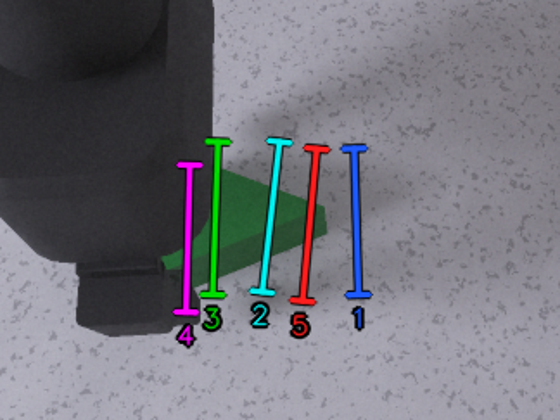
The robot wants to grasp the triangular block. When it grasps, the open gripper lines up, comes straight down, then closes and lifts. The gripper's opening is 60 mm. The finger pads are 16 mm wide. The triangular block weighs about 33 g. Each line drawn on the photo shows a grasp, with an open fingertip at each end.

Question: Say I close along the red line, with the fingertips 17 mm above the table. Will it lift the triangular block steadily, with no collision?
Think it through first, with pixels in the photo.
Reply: Open fingertips: (302, 301) and (316, 148)
Way in: clear.
The fingers overlap it by 9 mm from their tips.
Width at the pads: 10 mm
Once gripped, the pads press on it about 25° from head-on.
Weight: about 33 g
Center of mass: (221, 222), 31 mm horizontally from the middle of where it's gripped
The pads can hold that.
Answer: Yes
